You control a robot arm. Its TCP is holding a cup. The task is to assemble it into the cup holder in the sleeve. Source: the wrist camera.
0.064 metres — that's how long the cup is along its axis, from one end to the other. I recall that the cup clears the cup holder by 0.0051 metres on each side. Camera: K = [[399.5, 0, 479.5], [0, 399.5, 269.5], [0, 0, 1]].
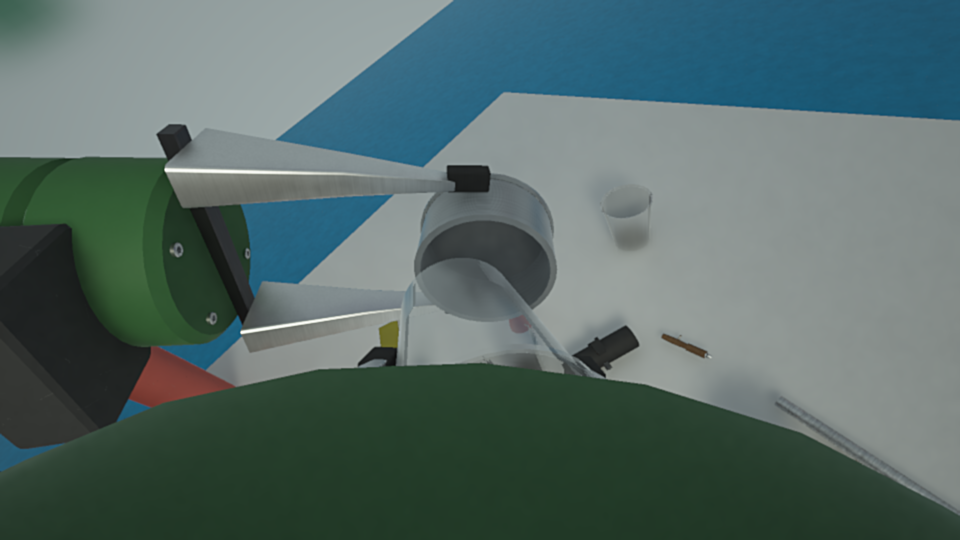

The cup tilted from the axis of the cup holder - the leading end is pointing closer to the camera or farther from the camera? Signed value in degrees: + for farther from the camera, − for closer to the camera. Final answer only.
16
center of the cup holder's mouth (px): [485, 274]
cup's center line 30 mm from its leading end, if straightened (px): [450, 373]

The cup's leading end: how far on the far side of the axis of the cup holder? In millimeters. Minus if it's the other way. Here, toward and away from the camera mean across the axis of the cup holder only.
4.2

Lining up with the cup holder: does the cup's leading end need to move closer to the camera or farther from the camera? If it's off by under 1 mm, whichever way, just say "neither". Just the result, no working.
closer
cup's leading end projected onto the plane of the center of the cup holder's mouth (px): [461, 280]
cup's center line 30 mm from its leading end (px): [473, 356]
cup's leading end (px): [458, 308]
